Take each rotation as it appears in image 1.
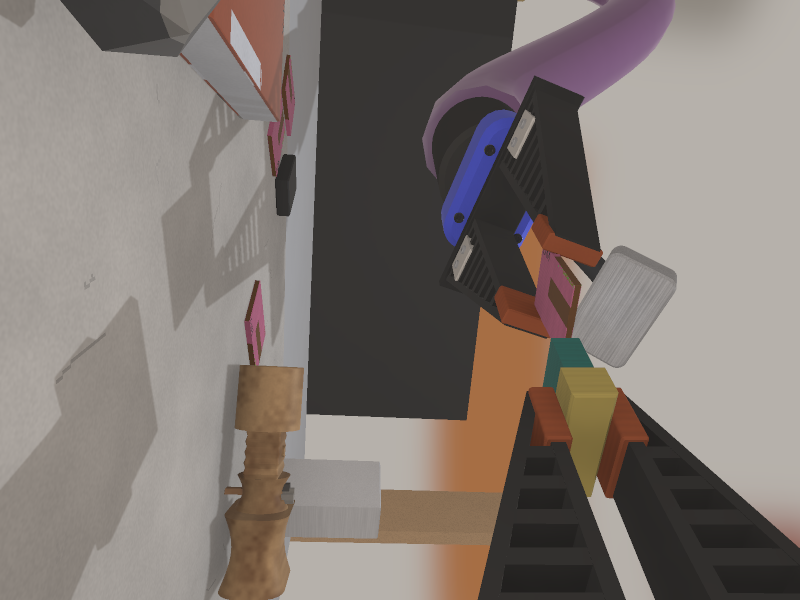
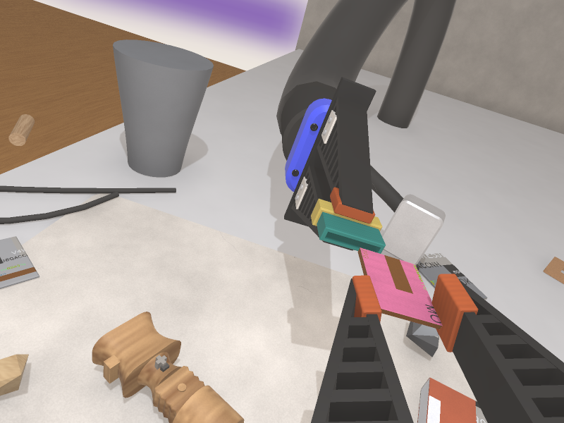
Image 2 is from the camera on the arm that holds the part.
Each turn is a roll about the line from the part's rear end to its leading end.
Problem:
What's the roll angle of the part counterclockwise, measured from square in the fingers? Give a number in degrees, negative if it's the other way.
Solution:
20
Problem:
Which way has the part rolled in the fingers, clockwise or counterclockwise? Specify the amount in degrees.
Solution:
Counterclockwise, 20 deg
